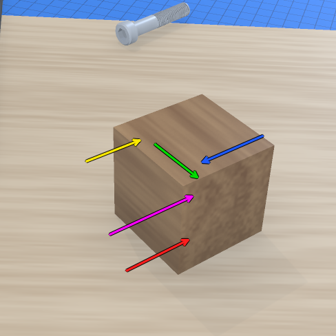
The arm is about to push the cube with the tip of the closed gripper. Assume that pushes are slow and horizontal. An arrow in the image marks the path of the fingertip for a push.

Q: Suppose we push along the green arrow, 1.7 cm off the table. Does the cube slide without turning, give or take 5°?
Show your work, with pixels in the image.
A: The push goes from (155, 144) to (197, 177).
In the image, it goes mostly right.
The center of mass is at (190, 181). Projected to the push's height, it's at (189, 195).
The push's line passes above the center of mass.
Pushing right, above the center of mass, turns it clockwise.
Answer: No
